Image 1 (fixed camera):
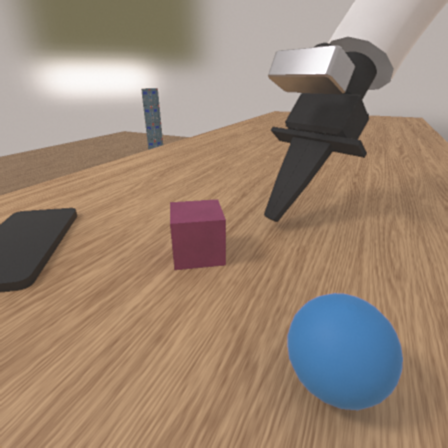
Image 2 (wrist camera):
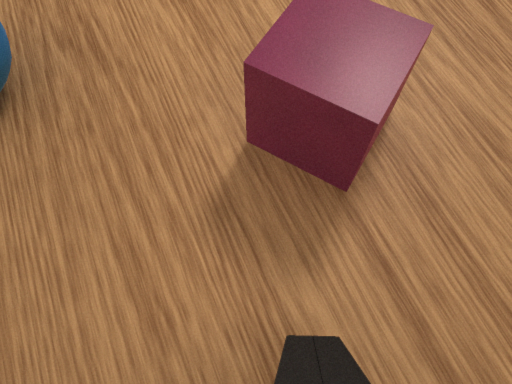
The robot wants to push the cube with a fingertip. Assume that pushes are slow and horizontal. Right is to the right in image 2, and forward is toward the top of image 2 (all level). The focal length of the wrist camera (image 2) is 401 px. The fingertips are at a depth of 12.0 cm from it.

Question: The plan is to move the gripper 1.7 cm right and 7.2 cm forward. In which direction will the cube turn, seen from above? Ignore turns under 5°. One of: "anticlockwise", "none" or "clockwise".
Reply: anticlockwise

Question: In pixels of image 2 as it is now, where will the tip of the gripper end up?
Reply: (345, 142)

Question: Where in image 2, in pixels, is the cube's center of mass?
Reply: (329, 90)

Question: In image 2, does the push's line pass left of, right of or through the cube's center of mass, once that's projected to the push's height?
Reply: Right of it

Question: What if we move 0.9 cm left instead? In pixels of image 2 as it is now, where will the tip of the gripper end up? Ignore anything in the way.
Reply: (281, 345)
